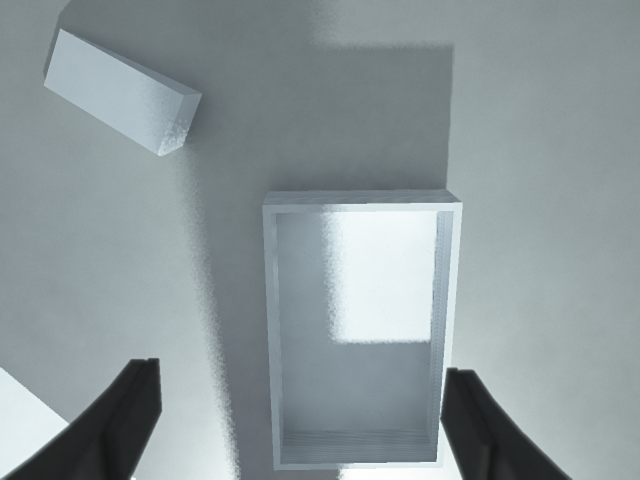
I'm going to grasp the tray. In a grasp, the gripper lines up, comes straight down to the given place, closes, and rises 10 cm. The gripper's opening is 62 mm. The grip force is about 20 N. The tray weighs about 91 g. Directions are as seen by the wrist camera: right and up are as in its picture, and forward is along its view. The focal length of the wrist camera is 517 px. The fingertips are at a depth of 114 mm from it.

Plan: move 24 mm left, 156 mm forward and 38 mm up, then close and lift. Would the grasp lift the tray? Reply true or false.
true

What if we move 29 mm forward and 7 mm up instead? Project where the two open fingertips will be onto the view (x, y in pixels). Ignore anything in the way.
[194, 328] and [417, 335]

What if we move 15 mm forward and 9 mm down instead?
[179, 402] and [428, 410]
